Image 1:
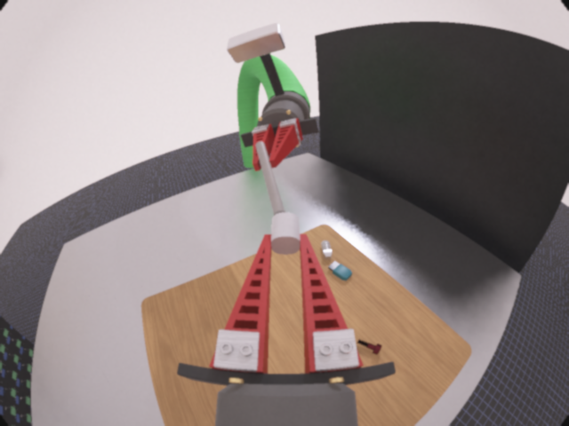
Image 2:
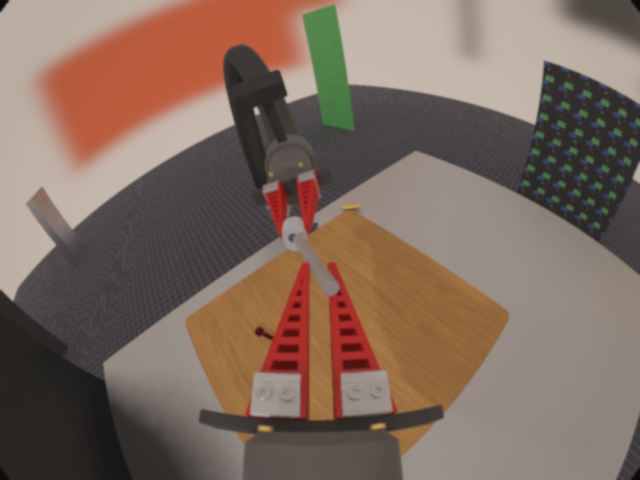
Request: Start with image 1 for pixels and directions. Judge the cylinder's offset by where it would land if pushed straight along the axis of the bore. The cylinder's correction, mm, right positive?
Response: 5 mm

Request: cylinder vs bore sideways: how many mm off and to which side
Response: 5 mm, left

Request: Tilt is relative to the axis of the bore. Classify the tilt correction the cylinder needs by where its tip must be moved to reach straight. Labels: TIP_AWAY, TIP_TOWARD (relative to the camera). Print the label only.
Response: TIP_TOWARD

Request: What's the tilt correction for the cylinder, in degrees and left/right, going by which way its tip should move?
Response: 14° left

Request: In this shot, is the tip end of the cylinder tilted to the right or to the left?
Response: It's tilted to the right.

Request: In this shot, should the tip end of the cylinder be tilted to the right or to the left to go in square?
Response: It should be tilted to the left.
